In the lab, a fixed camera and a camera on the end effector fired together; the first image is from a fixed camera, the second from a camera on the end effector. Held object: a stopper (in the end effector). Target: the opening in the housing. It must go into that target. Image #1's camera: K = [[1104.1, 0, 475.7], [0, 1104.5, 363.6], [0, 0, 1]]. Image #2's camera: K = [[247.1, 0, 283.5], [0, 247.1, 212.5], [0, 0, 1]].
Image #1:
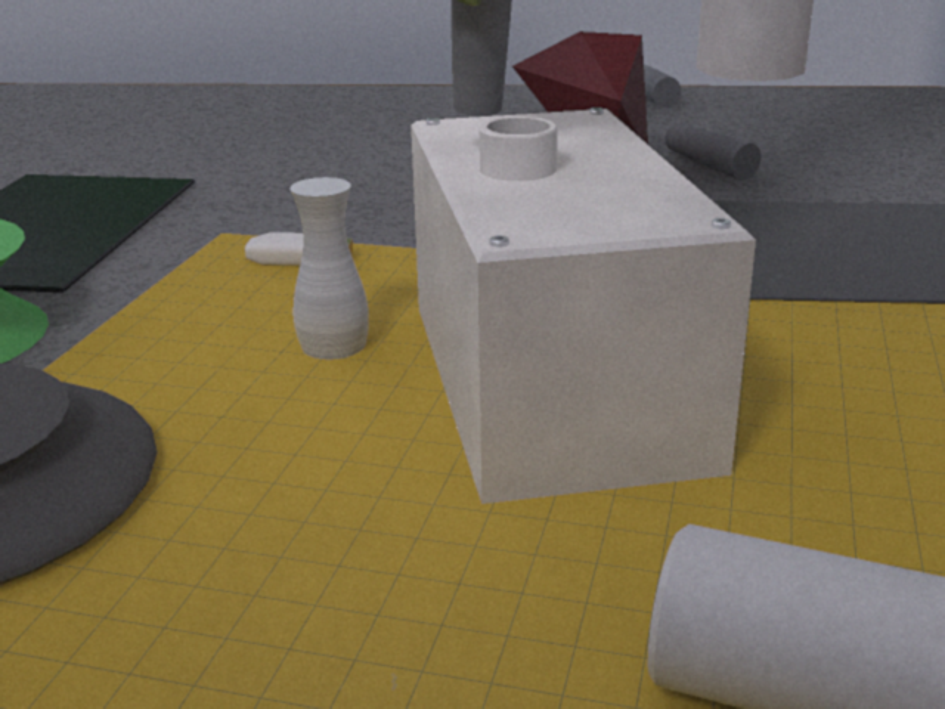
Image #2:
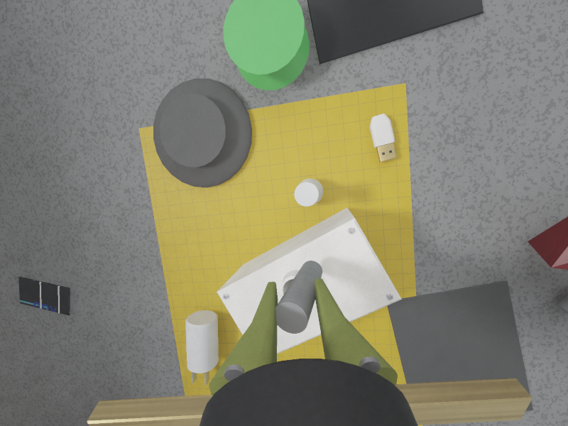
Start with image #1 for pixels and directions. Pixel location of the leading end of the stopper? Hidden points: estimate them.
(477, 106)

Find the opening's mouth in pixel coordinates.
(518, 126)

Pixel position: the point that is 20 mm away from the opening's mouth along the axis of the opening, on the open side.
(518, 40)

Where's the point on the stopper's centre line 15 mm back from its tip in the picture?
(479, 48)

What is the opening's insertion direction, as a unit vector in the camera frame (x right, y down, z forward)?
[0.02, 0.89, 0.45]

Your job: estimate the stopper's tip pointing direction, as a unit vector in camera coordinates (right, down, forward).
[-0.03, 0.80, 0.60]

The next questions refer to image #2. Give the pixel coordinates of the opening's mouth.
(295, 290)

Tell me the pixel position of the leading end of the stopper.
(312, 270)

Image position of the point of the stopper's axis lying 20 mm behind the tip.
(304, 287)

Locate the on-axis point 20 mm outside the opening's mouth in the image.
(290, 307)

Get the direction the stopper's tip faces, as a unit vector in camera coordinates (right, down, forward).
[0.31, -0.24, 0.92]

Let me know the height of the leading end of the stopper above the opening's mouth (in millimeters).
1

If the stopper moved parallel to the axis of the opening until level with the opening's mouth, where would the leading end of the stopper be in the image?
(312, 269)

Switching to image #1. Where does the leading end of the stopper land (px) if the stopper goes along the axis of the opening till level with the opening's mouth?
(477, 111)

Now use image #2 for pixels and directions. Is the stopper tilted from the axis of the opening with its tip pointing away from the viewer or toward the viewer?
Toward

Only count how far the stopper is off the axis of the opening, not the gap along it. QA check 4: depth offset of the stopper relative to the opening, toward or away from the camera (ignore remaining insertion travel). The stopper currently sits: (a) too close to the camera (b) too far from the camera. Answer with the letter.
a

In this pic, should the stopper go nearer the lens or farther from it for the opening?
Farther
